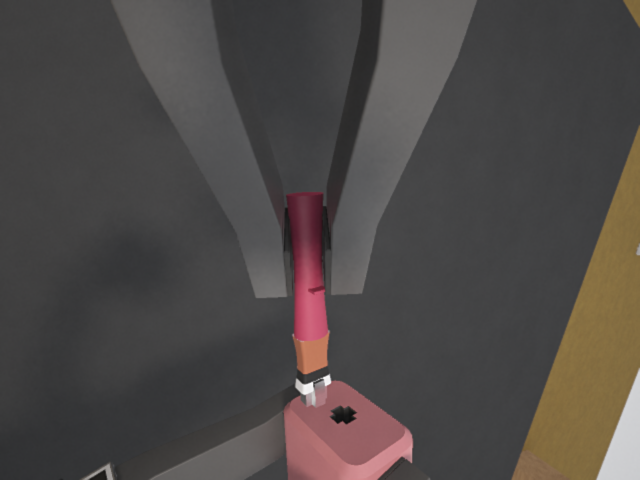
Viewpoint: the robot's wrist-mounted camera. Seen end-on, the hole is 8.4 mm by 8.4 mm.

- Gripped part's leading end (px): (314, 399)
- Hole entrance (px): (343, 414)
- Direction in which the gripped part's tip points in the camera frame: [0.03, 0.97, 0.24]
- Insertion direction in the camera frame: [0.03, 0.97, 0.24]
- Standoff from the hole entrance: 11.9 mm
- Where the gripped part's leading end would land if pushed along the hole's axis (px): (315, 430)
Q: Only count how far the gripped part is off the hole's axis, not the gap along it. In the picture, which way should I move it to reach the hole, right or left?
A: right
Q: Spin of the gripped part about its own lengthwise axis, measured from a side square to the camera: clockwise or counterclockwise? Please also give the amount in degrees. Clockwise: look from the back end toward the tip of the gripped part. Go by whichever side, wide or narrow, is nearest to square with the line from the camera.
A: Counterclockwise, 31 degrees
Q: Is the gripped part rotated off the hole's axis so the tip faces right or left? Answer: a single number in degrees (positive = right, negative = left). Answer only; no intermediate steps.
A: 0
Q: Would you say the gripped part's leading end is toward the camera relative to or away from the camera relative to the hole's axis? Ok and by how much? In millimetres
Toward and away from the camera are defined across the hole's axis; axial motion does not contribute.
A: Toward, 7.3 mm
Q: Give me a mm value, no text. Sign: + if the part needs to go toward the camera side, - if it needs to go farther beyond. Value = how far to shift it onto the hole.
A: -7.3
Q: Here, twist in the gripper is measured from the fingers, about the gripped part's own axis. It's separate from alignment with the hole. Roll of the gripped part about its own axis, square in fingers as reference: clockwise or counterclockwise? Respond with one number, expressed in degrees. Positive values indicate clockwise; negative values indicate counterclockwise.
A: -31
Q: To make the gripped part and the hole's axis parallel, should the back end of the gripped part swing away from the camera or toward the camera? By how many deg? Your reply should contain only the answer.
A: 0 degrees
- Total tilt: 0 degrees
